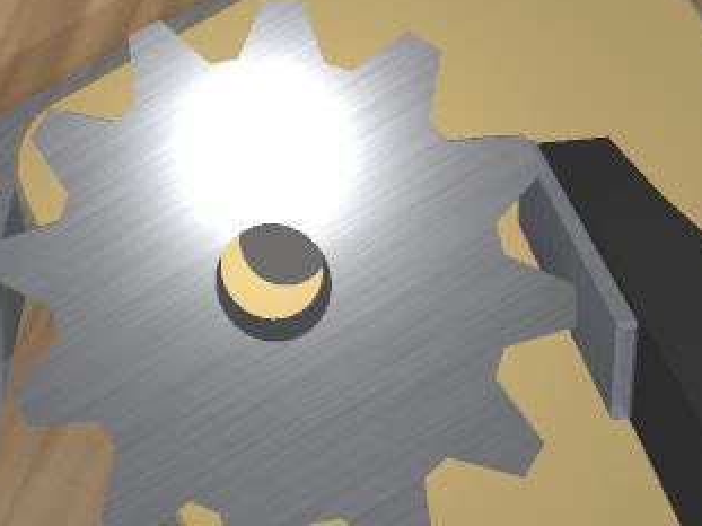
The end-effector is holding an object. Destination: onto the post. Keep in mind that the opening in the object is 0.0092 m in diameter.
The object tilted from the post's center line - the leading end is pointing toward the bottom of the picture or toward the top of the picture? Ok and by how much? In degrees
5° up
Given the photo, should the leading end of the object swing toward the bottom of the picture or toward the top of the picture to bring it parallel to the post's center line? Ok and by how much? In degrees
5° down
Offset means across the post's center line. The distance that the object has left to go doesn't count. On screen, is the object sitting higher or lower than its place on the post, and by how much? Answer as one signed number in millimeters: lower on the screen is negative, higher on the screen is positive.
-2.3 mm
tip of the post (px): (284, 239)
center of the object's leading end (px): (271, 266)
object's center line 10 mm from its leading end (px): (272, 280)
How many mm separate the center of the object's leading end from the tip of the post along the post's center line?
Unclear when looking along the axis: about 3 to 15 mm. A look from the side would help.
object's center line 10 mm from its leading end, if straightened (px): (272, 269)
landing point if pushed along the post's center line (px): (271, 263)
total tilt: 5°
